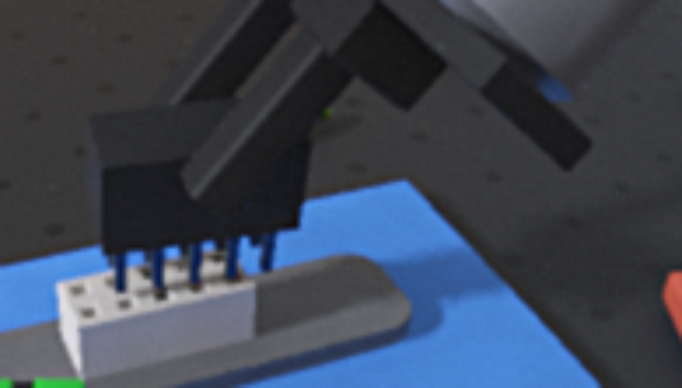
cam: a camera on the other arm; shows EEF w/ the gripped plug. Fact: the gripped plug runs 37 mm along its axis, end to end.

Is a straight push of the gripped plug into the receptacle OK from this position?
Not yet. Swing the gripped plug's top 2.4 degrees left and 7.1 degrees away from the camera, pivoting on its lower end. Turn it 6.3 degrees counterclockwise, as seen from its top. Move the gripped plug 7.1 mm left and 2.5 mm towards the camera. Then push it straight in.

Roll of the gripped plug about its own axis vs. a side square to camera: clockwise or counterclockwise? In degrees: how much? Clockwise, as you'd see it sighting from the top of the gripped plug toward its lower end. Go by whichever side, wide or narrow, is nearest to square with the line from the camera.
counterclockwise, 17.0 degrees
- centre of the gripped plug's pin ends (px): (189, 266)
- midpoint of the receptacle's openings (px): (156, 283)
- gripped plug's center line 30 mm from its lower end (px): (196, 156)
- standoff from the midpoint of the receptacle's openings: 2.7 mm
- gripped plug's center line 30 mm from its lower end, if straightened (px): (189, 146)
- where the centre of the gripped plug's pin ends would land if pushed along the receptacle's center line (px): (189, 276)
